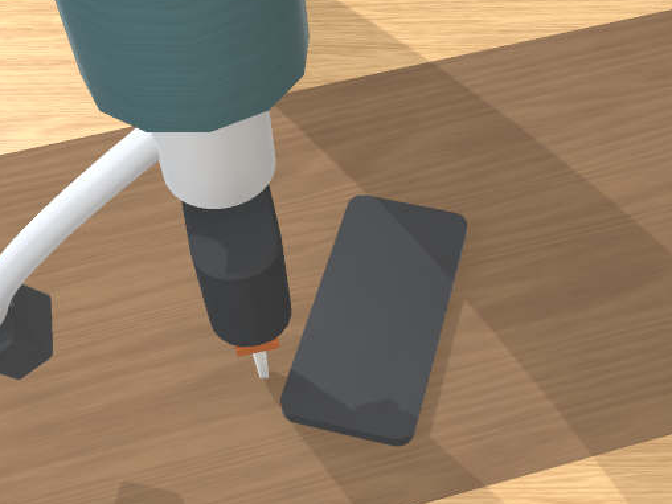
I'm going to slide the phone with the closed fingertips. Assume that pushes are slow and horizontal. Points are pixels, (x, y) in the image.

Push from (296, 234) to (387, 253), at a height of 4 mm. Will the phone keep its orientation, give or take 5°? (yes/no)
no
